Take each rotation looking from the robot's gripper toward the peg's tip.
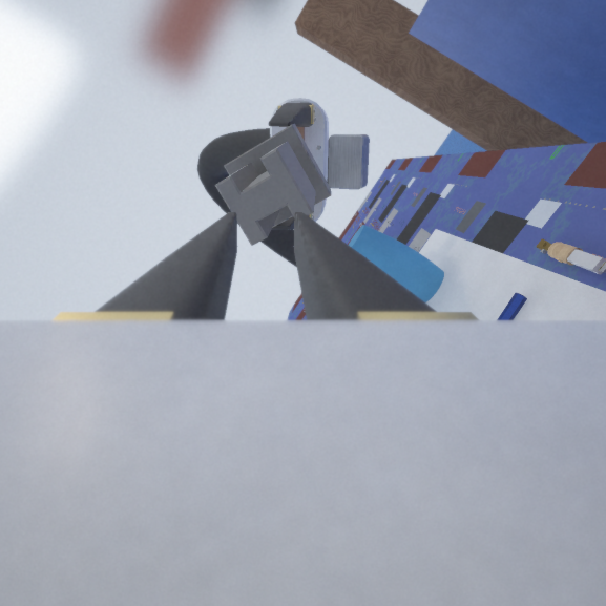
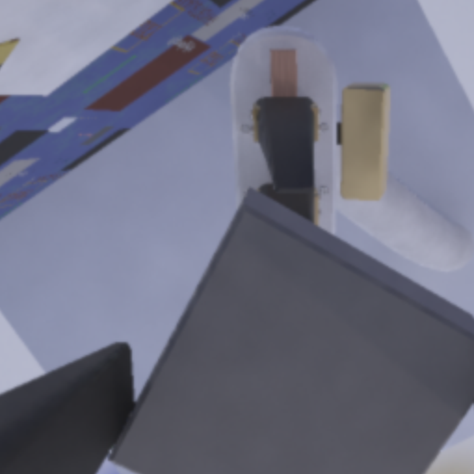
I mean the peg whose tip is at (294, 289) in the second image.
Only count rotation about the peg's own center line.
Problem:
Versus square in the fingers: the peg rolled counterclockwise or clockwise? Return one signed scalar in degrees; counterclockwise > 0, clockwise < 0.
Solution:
-30
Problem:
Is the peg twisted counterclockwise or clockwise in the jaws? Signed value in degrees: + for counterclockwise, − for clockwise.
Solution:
-30
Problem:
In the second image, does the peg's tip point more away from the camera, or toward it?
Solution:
away
